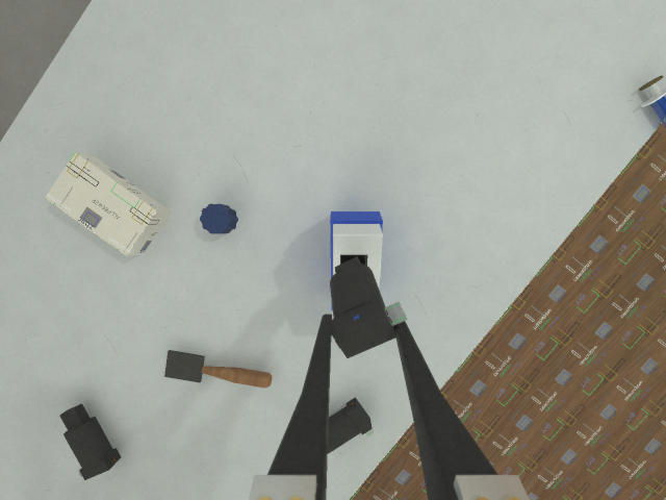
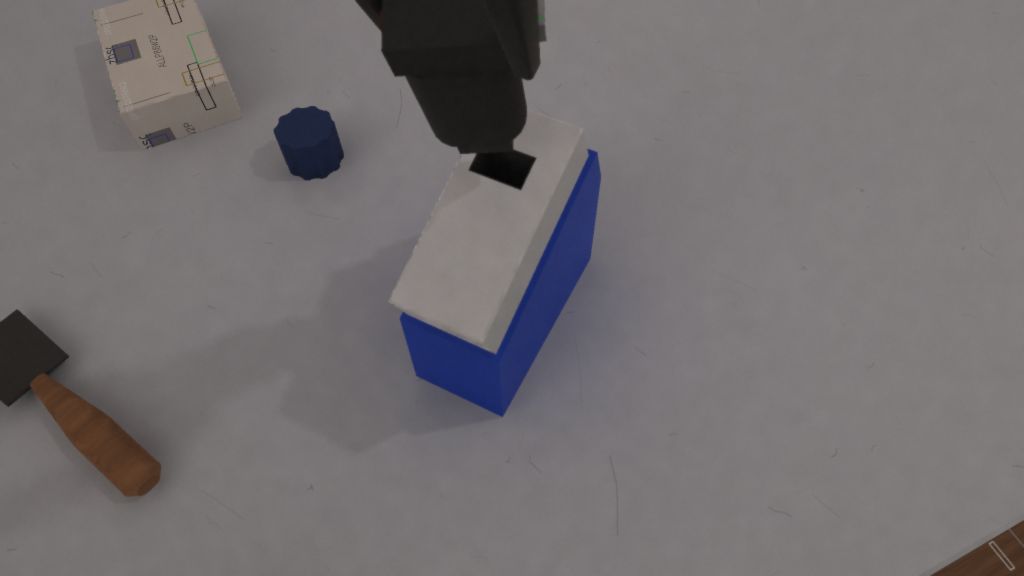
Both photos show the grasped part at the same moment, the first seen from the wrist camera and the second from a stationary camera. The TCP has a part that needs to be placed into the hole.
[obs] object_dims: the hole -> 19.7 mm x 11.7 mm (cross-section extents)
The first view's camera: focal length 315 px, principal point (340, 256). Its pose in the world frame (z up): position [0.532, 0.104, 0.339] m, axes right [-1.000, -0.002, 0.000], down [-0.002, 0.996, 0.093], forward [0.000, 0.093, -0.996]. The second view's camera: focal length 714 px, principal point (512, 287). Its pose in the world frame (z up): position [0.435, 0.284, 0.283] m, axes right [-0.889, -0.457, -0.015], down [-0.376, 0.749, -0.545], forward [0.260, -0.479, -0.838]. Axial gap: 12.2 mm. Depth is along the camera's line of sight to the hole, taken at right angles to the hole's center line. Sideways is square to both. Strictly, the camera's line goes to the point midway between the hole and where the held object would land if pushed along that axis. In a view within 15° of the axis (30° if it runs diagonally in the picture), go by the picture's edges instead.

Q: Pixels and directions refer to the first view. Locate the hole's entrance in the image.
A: (353, 262)
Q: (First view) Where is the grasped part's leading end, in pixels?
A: (348, 266)
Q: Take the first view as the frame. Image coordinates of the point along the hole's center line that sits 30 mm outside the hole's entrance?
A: (355, 282)
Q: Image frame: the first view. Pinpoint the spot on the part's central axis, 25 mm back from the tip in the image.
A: (352, 284)
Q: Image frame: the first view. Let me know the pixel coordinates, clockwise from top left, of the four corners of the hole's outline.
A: (341, 255), (366, 255), (366, 268), (341, 268)
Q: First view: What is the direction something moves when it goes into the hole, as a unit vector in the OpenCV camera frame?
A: [0.00, -0.44, 0.90]
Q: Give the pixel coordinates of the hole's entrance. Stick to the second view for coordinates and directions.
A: (502, 164)
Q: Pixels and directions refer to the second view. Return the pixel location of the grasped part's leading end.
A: (486, 139)
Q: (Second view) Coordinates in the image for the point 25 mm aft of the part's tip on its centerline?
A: (476, 106)
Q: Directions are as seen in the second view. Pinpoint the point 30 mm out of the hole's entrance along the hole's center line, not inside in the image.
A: (484, 125)
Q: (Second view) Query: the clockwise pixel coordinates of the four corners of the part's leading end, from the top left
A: (461, 127), (512, 124), (512, 151), (461, 154)
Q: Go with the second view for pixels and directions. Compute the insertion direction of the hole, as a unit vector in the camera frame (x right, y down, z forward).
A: [0.18, 0.24, 0.95]
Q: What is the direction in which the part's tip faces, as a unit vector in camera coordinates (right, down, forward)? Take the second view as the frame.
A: [0.10, 0.20, 0.98]
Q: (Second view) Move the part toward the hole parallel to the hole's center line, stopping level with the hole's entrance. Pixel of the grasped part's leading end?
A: (494, 154)
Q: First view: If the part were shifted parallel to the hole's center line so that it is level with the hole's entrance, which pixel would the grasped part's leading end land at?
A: (348, 259)
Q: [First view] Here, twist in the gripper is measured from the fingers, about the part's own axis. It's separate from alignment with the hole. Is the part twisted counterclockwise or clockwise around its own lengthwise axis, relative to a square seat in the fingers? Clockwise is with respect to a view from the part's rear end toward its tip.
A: Counterclockwise
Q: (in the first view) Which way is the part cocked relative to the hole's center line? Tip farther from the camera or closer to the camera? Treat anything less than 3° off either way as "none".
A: none
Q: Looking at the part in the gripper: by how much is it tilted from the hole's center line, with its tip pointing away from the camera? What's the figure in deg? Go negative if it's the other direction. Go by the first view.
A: -1
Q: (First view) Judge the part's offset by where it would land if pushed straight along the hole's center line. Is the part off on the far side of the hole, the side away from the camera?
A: No
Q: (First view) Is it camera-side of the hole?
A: Yes.
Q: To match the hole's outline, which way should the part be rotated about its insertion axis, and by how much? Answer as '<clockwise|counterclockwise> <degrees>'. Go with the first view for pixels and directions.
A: clockwise 26
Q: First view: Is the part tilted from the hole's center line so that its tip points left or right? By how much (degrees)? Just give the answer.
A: 5° left
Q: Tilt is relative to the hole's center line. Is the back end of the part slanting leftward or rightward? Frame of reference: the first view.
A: It slants rightward.
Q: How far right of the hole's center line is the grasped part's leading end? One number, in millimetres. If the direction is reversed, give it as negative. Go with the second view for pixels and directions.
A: -1.1
